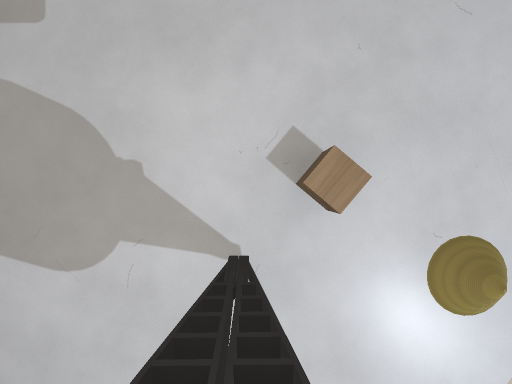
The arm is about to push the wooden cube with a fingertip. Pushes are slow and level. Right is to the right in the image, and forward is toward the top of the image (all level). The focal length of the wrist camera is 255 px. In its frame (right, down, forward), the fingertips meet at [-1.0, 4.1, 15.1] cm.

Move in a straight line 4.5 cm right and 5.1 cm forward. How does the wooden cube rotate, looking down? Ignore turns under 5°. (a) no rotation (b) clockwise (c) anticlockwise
b
